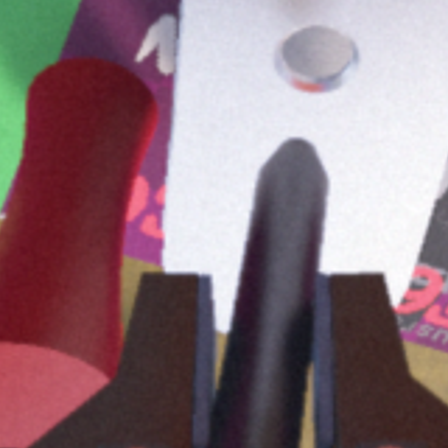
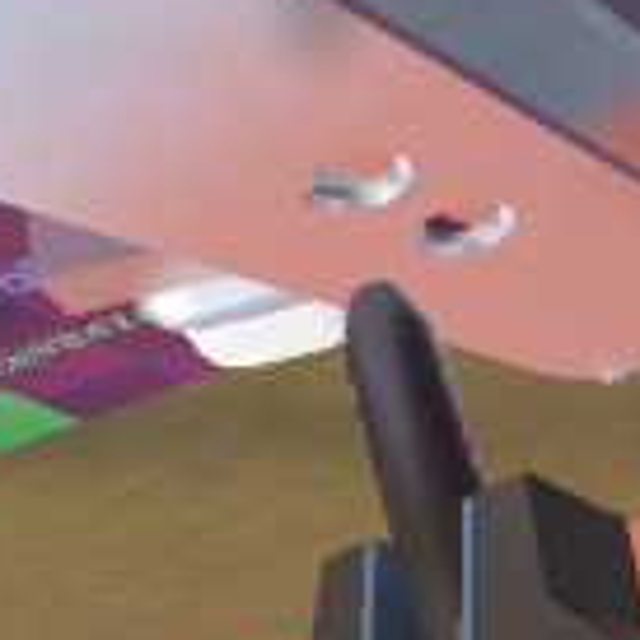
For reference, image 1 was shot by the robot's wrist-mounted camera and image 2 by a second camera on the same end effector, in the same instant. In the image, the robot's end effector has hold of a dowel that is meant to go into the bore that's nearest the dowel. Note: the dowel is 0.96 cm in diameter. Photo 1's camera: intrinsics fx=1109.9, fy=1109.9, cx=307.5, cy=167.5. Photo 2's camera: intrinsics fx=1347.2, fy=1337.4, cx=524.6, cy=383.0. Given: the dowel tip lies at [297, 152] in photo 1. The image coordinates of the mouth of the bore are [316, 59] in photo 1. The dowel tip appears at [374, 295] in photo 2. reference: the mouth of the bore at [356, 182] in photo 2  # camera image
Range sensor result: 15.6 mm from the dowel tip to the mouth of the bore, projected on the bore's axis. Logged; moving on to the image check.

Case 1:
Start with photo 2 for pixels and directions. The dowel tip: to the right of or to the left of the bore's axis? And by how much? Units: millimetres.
Left, 0.6 mm
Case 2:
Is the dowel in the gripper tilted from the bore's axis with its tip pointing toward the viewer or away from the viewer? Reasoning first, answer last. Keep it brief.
If it were straight, the dowel would be seen about 65° from end-on
It's seen about 61° from end-on
Its rear end leans 65 - 61 = 4° toward the viewer, so its tip points away from the viewer
So: Away
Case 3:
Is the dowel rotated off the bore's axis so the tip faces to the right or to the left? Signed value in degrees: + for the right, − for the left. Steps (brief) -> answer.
Tip at [374, 295]
30 mm back along its center line: [455, 571]
If it were straight, that would be at [437, 581]
The difference has a component of 19.7 px to the right
At about 10.93 px/mm, that's 19.7 / 10.93 = 1.8 mm
Its rear end leans asin(1.8 / 30) = 3° that way, so its tip points to the left
So: -3
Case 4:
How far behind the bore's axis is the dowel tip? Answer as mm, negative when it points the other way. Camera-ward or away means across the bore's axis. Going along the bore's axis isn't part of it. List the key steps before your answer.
Photo 2: tip at [374, 295], bore at [356, 182]
Photo 1: tip at [297, 152], bore at [316, 59]
Let g be the gap along the axis, d the offset away from photo 2's camera, and s the offset to the right in photo 2
s ≈ -0.6 mm
In photo 2 it looks 11.4 mm out along the axis: 0.87 g + 0.5 d = 11.4
In photo 1 it looks 12.1 mm out along the axis: 0.6 g - 0.58 d - 0.56 s = 12.1
Solving: g = 15.5 mm, d = -4.2 mm
So: -4.2
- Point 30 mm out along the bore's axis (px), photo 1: [316, 209]
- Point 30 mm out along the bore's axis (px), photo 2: [412, 439]
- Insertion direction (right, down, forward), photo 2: [-0.23, -0.91, 0.34]
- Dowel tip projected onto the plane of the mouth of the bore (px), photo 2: [345, 163]
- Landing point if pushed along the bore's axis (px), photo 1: [299, 79]
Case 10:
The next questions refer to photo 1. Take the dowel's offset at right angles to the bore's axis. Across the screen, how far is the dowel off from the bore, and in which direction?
2.4 mm to the left
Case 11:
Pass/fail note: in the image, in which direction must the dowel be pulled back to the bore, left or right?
Right
